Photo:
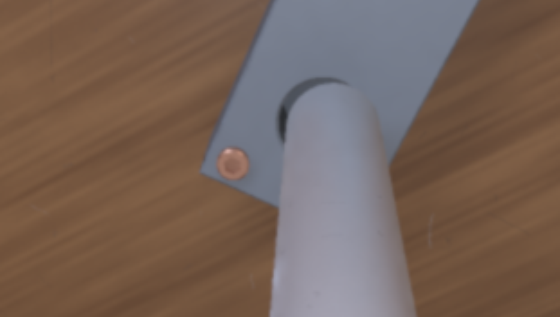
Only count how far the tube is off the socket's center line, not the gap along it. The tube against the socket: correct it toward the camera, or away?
away

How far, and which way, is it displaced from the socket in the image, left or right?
1.9 mm right

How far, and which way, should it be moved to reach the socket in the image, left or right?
1.9 mm left

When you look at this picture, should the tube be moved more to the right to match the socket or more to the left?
left
